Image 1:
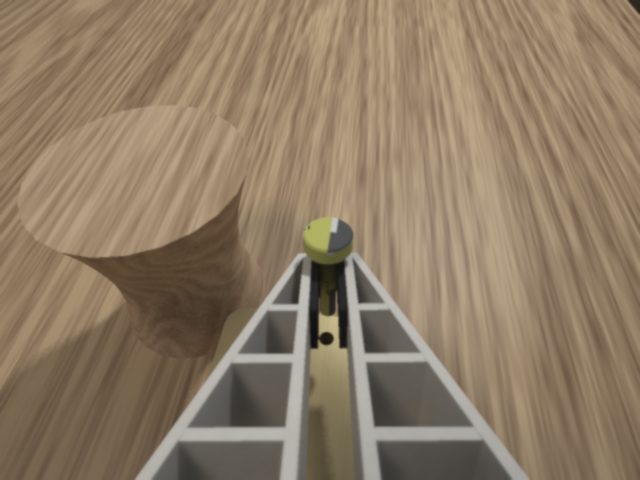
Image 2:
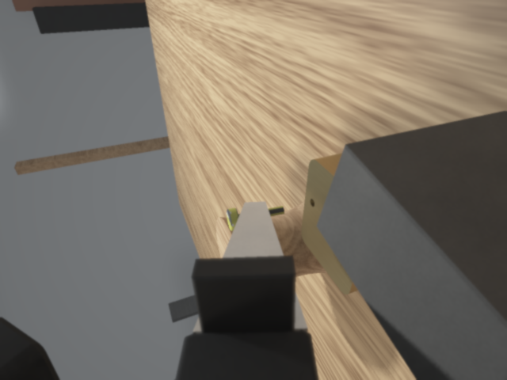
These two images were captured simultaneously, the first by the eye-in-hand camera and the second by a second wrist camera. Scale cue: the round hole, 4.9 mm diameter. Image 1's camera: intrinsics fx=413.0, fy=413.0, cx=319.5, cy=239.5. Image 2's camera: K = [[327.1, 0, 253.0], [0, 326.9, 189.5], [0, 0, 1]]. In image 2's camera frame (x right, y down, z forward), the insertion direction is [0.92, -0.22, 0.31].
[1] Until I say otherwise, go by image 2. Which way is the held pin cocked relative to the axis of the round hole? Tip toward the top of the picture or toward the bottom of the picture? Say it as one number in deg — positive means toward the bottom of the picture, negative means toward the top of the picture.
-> 4.0

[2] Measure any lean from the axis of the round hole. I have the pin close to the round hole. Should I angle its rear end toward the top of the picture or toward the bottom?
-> Bottom
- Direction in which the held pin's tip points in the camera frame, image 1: [0.01, 0.71, 0.71]
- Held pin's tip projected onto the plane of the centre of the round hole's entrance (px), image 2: (312, 202)

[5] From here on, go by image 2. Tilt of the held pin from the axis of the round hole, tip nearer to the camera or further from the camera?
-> Nearer

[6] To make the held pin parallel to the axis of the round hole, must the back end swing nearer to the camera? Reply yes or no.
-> Yes
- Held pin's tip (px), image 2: (282, 209)
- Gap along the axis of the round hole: 19 mm
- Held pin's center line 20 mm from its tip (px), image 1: (328, 264)
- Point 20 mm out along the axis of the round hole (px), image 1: (325, 308)
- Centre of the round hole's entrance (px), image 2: (312, 202)
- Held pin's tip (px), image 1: (327, 309)
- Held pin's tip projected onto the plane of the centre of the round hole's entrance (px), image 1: (328, 338)
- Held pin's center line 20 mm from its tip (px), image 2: (248, 216)
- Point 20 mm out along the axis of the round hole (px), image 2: (281, 211)
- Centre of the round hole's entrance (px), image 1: (326, 338)

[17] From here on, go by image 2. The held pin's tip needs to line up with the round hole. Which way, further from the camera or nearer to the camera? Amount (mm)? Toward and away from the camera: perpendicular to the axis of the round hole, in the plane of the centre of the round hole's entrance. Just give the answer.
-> 0 mm

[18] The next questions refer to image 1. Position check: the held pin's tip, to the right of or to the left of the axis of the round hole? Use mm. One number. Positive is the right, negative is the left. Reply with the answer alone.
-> 1
